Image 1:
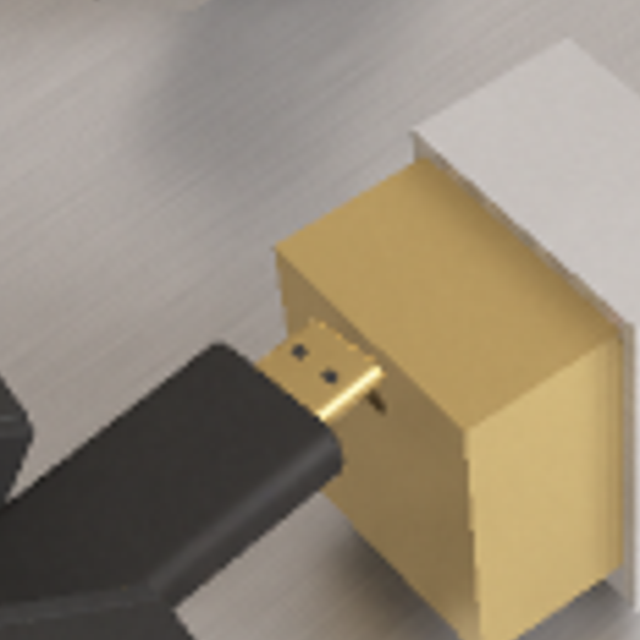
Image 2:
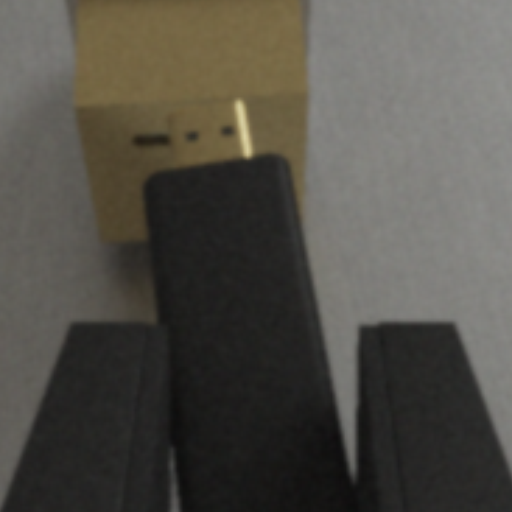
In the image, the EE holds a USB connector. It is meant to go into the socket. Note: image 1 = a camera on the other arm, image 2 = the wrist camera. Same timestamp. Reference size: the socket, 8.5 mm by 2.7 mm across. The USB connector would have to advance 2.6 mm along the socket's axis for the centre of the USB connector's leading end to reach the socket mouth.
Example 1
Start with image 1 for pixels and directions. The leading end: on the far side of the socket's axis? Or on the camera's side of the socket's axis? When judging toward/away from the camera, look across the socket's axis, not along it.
Camera's side
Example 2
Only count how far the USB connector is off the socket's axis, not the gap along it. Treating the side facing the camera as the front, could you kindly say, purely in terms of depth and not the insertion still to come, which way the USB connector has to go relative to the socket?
Toward the back
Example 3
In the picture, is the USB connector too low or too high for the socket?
It's too high in the picture.
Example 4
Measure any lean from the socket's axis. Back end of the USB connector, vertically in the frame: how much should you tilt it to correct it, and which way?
6.5°, up
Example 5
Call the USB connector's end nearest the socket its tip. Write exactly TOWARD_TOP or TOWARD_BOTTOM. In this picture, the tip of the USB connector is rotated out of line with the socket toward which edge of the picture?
TOWARD_TOP
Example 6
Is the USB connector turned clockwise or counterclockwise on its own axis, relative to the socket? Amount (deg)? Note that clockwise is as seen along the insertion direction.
Counterclockwise, 0.7°
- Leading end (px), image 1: (348,348)
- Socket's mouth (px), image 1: (353,377)
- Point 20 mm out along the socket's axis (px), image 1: (148,506)
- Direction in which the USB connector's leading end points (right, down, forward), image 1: [0.72, -0.57, 0.41]
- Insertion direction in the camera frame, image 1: [0.79, -0.48, 0.39]
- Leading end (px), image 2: (205,110)
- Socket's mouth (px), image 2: (170,138)
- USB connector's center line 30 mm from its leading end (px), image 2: (252,411)
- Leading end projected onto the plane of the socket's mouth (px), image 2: (204,89)
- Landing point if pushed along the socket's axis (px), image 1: (375,332)
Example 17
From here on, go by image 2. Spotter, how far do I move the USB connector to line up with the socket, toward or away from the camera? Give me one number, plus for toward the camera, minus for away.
-10 mm
